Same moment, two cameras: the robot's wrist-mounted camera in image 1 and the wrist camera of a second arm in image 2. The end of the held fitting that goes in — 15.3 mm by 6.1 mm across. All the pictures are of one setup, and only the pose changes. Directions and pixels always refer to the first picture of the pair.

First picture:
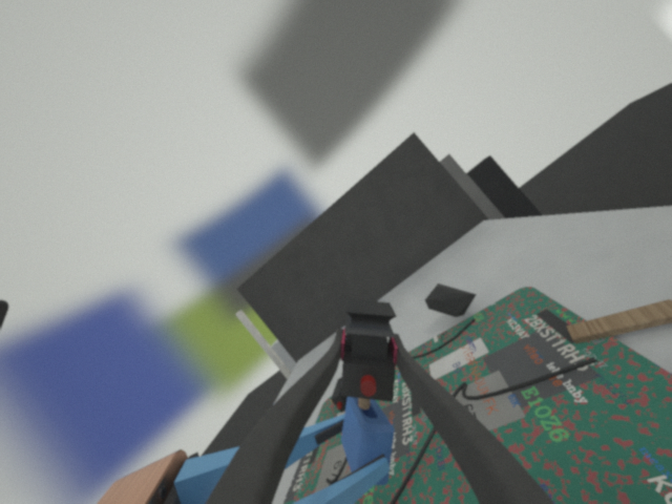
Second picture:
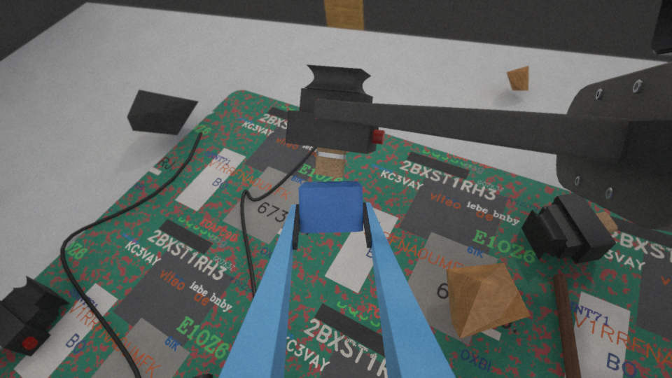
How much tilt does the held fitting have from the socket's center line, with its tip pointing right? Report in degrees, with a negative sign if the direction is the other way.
4
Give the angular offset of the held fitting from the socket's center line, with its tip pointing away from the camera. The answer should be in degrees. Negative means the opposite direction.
10
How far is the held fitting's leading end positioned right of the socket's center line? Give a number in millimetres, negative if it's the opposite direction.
-2.9
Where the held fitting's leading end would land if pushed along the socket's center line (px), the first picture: (362, 406)

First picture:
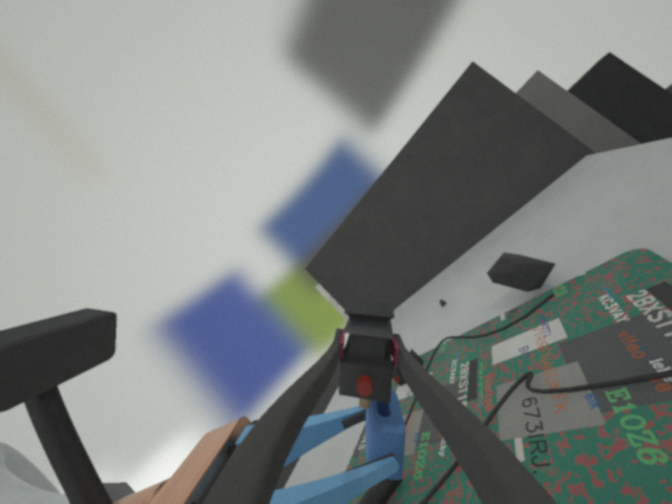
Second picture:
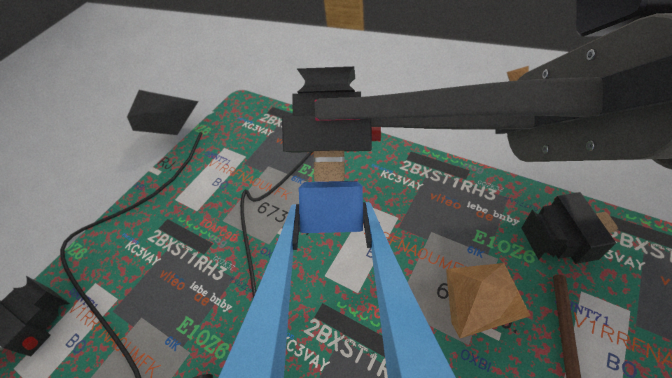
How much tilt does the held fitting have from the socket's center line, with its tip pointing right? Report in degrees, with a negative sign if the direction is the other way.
0
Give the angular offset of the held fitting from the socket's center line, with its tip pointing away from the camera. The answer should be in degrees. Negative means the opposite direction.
1
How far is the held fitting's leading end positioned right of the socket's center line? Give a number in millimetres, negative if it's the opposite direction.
-10.0
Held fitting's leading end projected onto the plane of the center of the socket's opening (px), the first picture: (364, 401)

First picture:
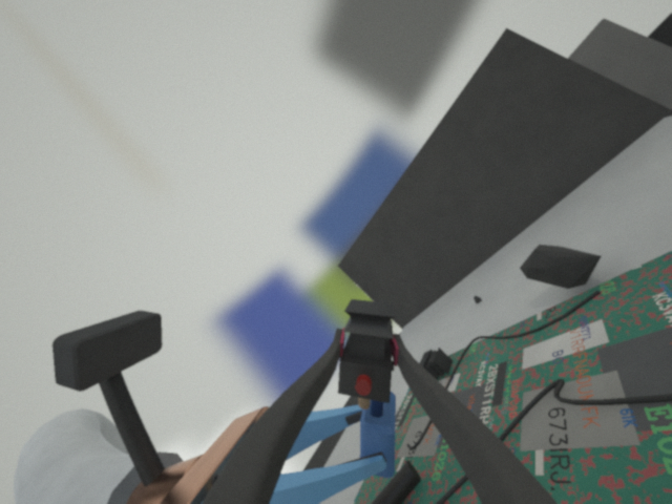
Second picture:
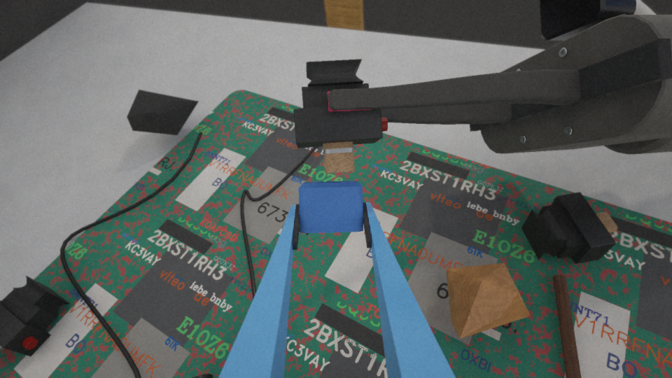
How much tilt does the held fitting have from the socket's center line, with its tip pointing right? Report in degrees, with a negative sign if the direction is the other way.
-3
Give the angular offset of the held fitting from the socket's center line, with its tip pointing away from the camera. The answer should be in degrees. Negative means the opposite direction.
-2
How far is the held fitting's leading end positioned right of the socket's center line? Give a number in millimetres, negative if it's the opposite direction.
-6.9
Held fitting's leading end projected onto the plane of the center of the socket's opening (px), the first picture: (364, 408)

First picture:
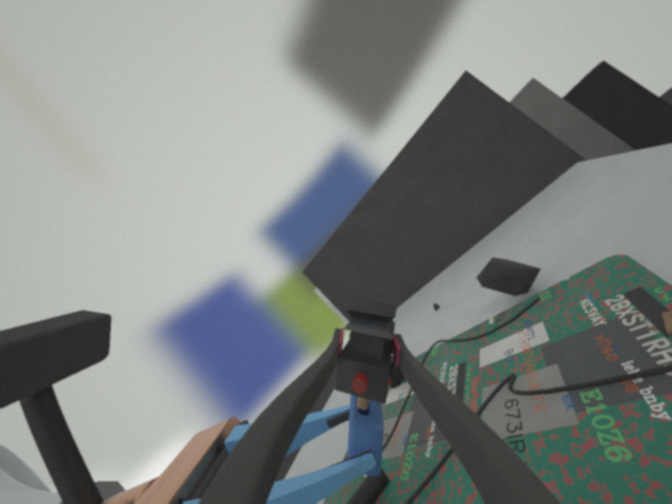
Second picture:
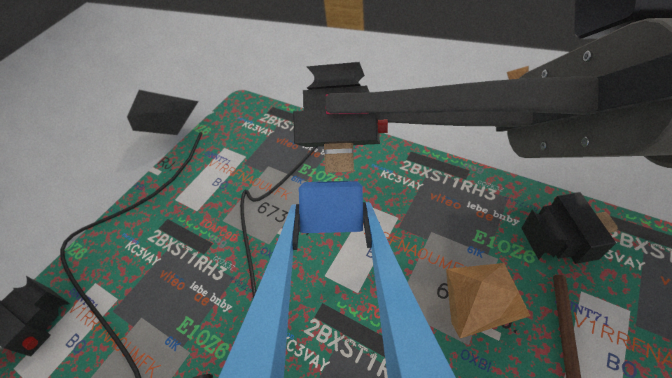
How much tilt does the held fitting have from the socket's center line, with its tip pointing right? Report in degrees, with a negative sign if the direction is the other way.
-2
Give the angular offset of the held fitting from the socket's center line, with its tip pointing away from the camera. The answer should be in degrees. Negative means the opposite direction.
0
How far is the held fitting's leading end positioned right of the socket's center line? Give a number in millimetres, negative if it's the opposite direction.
-0.2
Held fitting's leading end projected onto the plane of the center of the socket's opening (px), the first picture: (363, 409)

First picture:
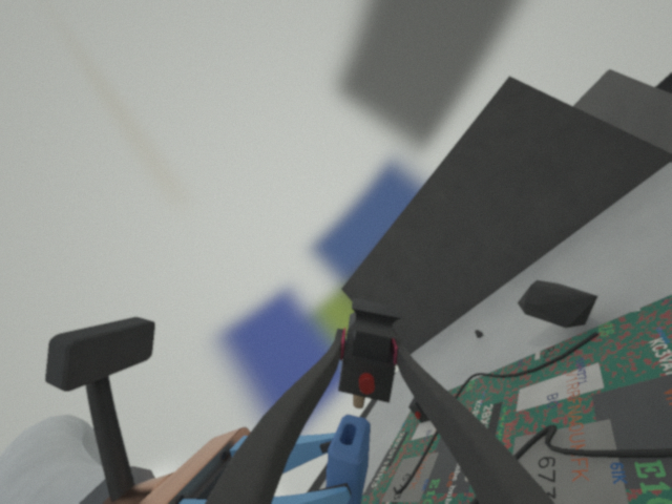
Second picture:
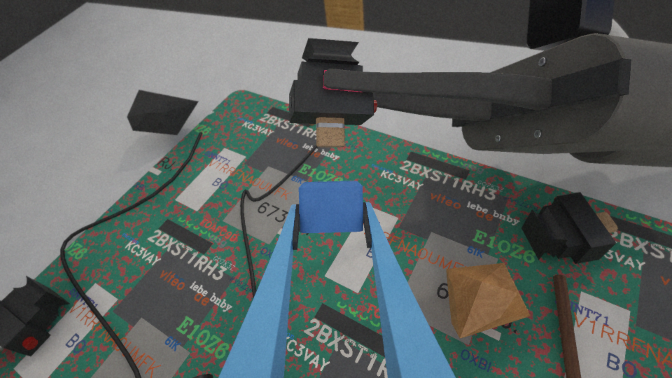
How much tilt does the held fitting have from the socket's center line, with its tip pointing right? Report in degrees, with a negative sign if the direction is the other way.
-6
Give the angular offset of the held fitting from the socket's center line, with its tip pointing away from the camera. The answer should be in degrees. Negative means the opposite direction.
2
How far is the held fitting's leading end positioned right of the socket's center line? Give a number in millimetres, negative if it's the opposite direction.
4.0
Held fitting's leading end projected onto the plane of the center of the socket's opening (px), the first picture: (356, 434)
